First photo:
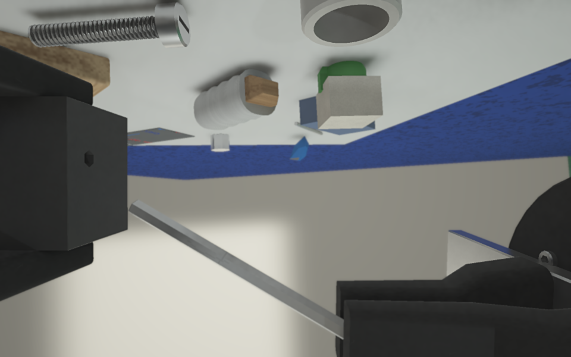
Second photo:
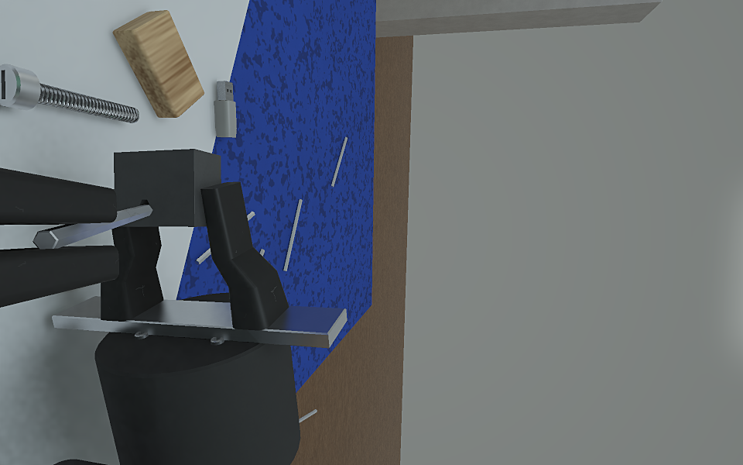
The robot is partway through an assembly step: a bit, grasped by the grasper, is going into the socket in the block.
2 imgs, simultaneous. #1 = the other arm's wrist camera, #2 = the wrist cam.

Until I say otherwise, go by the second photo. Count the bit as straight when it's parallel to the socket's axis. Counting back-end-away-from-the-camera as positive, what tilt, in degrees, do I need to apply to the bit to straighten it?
28.6 degrees
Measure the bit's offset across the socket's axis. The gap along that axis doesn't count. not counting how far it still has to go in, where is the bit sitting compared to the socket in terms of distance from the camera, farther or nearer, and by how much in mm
nearer, 11.4 mm
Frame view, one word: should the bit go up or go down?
up
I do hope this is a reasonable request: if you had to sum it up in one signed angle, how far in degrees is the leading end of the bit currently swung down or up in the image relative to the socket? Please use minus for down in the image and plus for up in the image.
+4.7°
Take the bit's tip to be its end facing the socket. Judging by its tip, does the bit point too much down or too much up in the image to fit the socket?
up
